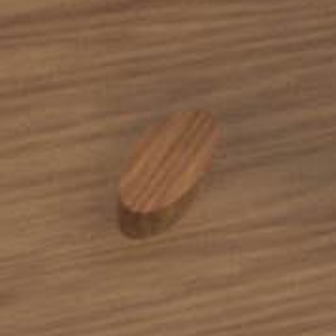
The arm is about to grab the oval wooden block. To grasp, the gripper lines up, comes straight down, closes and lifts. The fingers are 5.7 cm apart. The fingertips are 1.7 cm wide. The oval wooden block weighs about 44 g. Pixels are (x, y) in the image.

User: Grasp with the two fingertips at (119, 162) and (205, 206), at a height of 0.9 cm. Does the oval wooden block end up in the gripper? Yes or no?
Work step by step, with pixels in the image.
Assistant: Way in: clear.
The fingers overlap it by 1.7 cm from their tips.
Width at the pads: 4.0 cm
Once gripped, the pads press on it head-on.
Weight: about 44 g
Center of mass: (166, 172), 0.6 cm horizontally from the middle of where it's gripped
The pads can hold that.
Answer: Yes
